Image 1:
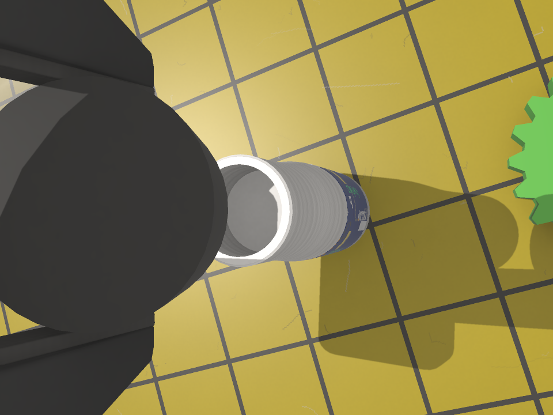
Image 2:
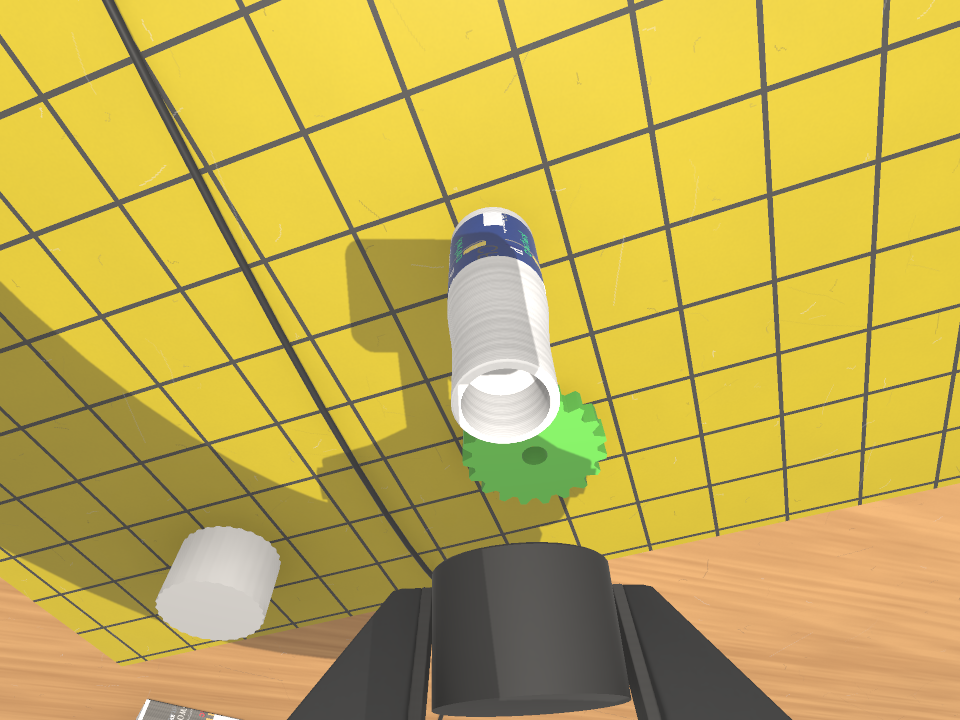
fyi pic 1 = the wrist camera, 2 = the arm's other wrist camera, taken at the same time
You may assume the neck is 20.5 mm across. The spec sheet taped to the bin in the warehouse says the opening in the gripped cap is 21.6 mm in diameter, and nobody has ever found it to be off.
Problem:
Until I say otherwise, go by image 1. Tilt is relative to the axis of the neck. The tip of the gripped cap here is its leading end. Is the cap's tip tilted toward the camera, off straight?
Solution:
No.
